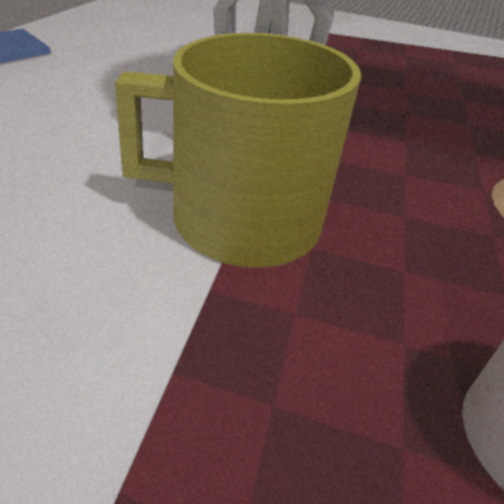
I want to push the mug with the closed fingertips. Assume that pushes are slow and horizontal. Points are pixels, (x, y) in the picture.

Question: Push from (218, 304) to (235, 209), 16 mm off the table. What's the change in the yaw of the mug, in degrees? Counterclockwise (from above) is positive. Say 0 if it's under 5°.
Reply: 0
